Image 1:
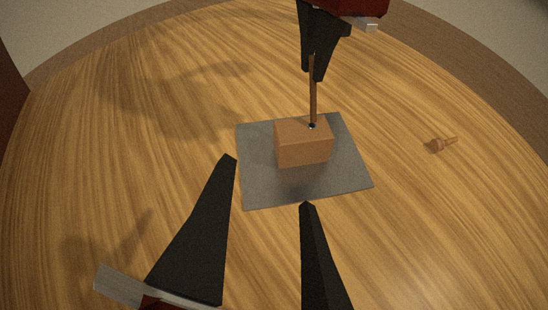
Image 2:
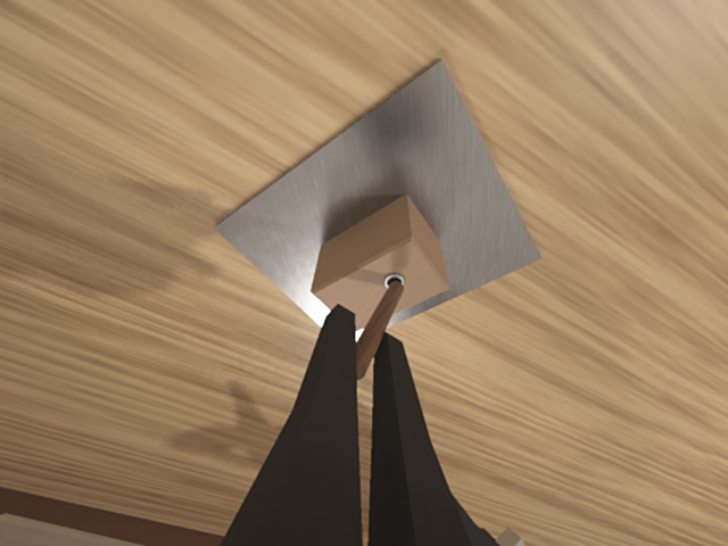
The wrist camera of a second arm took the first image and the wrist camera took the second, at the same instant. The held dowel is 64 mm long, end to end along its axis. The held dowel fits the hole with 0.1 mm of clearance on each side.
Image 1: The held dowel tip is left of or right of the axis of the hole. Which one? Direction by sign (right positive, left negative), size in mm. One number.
0.8

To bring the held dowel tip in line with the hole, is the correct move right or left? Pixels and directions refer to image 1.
left

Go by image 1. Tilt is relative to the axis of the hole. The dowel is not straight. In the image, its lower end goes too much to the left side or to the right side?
right

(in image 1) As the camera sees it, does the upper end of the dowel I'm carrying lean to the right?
No

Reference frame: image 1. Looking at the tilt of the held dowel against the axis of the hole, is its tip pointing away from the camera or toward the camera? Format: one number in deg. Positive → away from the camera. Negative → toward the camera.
-22.4

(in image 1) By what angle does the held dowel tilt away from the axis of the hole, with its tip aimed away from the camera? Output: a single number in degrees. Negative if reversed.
-22.4
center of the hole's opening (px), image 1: [311, 125]
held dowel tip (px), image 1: [313, 121]
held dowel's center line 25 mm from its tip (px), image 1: [313, 96]
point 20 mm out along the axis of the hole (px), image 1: [314, 109]
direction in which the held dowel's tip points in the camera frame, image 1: [0.08, 0.88, 0.47]
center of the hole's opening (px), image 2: [394, 282]
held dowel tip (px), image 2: [396, 288]
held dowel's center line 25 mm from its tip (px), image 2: [384, 311]
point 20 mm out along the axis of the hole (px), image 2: [395, 315]
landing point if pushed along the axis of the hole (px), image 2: [396, 281]
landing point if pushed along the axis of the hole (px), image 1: [312, 124]

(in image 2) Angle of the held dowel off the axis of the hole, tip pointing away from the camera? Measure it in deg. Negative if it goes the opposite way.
21.1

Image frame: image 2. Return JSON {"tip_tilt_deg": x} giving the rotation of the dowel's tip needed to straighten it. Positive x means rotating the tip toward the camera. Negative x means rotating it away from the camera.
{"tip_tilt_deg": 21.1}

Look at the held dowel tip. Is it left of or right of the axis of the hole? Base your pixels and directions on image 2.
right

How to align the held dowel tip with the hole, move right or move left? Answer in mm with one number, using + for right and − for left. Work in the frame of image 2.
-0.8
